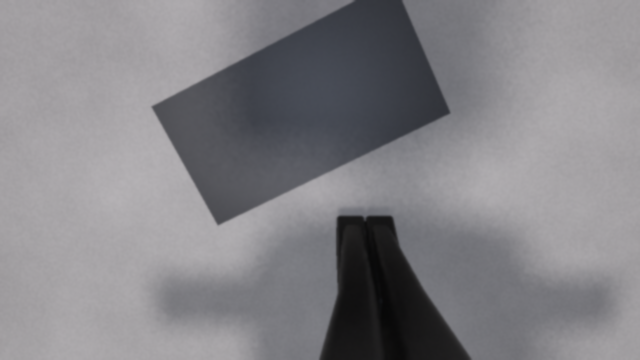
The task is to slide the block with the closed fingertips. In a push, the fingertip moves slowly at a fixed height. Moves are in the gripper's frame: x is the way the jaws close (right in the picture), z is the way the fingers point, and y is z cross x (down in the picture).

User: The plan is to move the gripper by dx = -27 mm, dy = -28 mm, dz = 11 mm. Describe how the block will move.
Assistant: It slides, and turns clockwise by about 40° (seen from above).

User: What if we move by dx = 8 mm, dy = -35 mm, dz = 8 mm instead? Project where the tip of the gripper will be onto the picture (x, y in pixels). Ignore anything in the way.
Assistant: (404, 80)

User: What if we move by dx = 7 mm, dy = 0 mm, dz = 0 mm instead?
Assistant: (391, 231)
